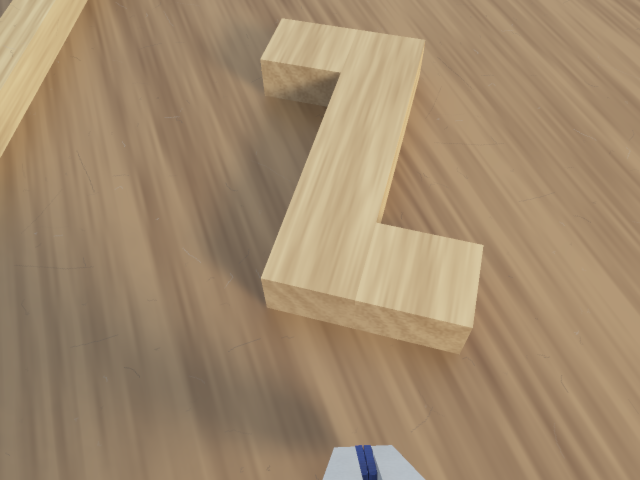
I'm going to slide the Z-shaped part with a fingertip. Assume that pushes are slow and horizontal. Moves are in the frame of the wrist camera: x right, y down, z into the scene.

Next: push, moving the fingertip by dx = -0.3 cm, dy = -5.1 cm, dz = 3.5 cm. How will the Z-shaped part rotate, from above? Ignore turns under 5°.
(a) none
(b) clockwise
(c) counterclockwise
a
